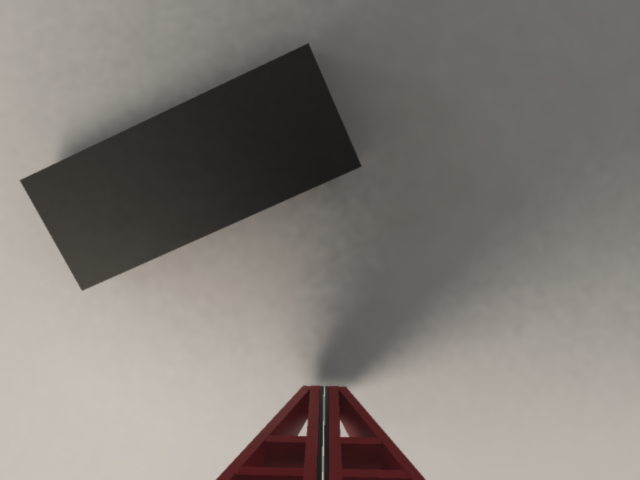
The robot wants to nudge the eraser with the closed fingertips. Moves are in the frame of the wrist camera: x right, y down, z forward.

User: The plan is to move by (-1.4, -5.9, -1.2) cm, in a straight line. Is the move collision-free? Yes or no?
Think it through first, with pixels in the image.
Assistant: Path of the gripper's tip: (324, 398) to (246, 76)
Height above the table: 0.5 cm to 0.4 cm
After 3.5 cm, a finger hits the eraser at (243, 215).
Answer: No
